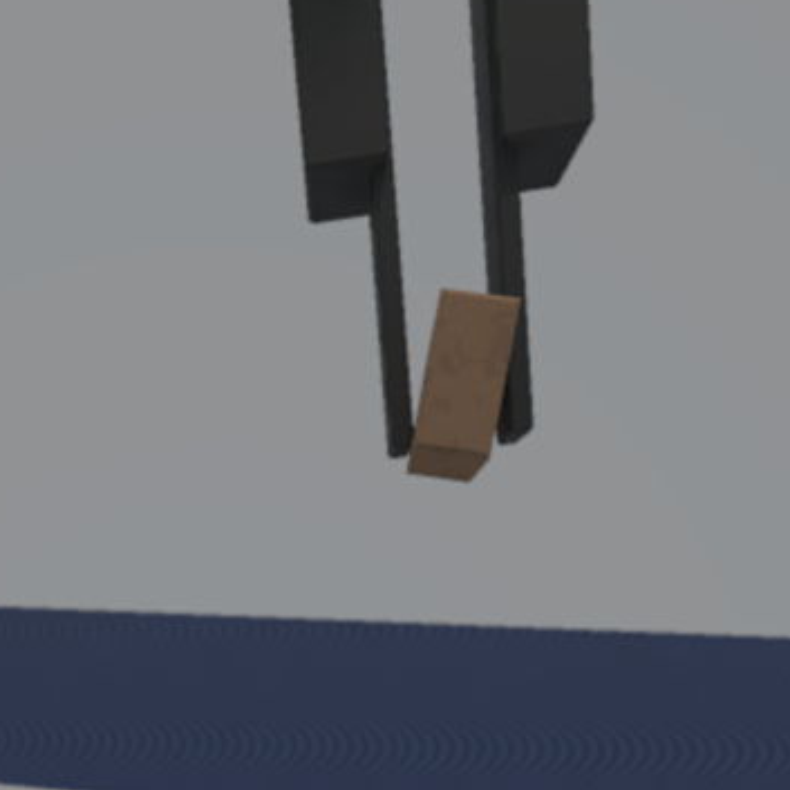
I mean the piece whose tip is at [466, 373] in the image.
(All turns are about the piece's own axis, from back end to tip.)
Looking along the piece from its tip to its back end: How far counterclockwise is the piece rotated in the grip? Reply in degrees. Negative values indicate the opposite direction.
-15
